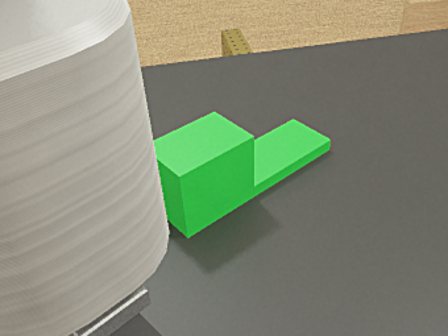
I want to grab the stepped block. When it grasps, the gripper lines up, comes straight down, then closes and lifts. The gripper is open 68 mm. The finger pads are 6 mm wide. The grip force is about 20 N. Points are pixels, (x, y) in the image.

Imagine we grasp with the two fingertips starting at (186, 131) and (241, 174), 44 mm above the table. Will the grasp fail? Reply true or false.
false
